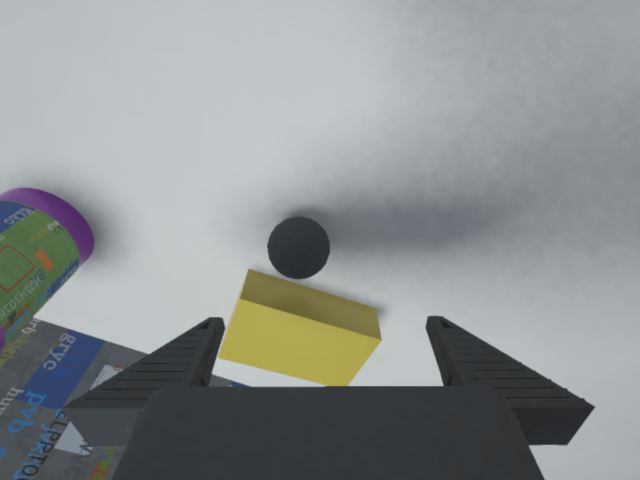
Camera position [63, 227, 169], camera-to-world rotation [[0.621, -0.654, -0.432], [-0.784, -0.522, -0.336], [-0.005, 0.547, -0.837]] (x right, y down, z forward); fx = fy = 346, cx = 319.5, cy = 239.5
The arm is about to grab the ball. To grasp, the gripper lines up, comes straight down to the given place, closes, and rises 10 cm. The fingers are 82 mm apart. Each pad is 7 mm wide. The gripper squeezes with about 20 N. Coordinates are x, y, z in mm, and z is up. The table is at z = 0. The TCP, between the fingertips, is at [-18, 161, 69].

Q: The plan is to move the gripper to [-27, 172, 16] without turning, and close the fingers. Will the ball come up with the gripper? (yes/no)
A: yes

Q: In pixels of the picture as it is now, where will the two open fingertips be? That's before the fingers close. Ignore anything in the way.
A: [222, 248] and [375, 247]

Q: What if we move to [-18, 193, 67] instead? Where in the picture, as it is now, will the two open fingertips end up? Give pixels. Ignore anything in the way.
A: [152, 282] and [367, 281]

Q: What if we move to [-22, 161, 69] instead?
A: [220, 327] and [419, 326]

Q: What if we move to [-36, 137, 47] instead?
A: [259, 330] and [421, 329]

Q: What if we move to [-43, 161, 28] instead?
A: [219, 291] and [371, 290]
